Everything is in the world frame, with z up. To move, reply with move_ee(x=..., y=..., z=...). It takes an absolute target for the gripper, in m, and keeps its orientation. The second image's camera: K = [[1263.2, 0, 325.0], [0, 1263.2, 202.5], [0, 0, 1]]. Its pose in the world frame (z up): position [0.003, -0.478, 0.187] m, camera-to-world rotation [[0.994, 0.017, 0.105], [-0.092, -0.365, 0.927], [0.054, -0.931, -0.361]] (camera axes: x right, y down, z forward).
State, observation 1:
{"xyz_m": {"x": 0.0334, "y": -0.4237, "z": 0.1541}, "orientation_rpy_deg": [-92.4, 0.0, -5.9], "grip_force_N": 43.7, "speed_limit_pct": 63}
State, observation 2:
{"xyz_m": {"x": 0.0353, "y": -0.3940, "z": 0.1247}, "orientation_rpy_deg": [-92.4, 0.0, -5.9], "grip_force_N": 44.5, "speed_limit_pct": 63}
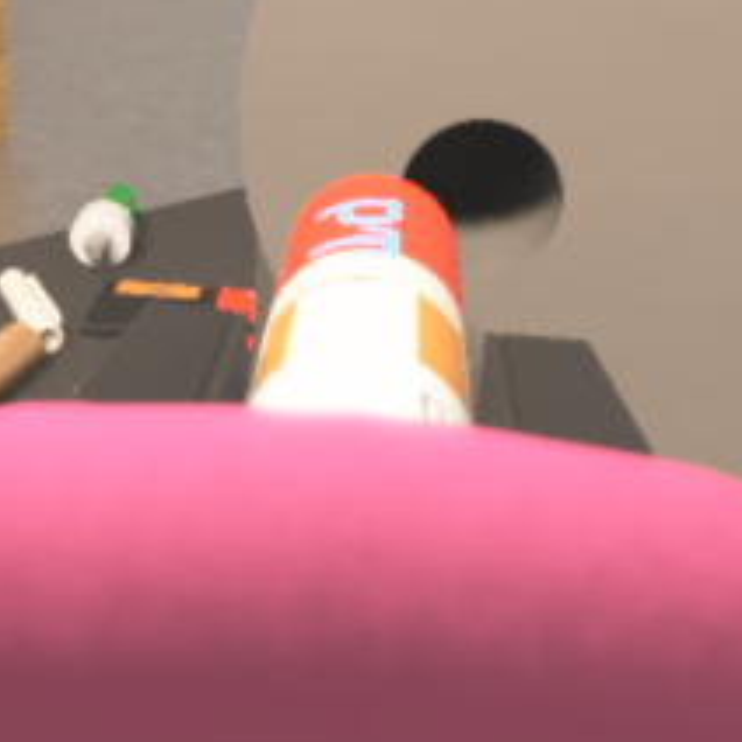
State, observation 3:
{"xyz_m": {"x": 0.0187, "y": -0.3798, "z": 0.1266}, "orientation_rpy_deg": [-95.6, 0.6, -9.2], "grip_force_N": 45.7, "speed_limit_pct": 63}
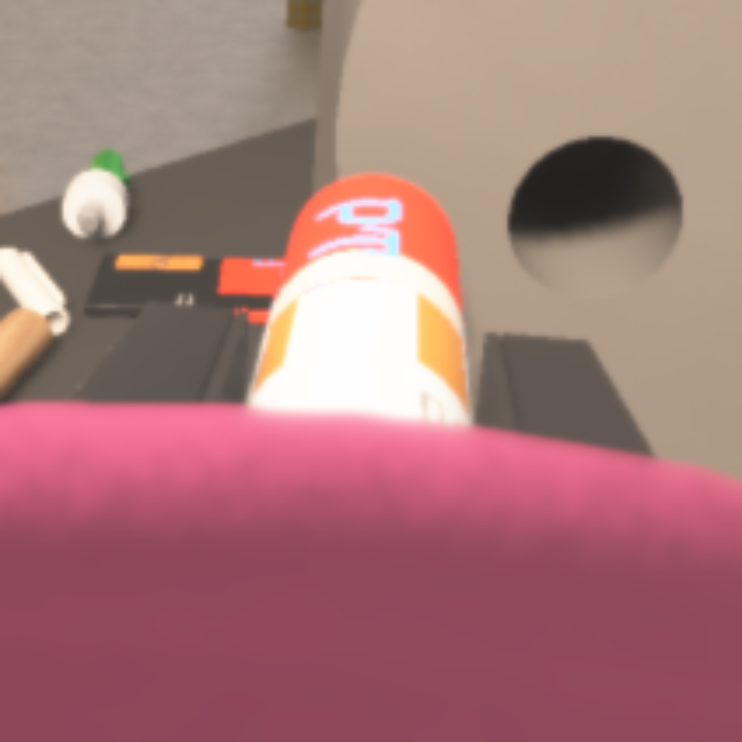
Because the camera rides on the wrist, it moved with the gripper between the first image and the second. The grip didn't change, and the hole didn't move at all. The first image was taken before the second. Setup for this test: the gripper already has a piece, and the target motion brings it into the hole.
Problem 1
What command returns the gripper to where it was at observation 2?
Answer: move_ee(x=0.0353, y=-0.3940, z=0.1247)
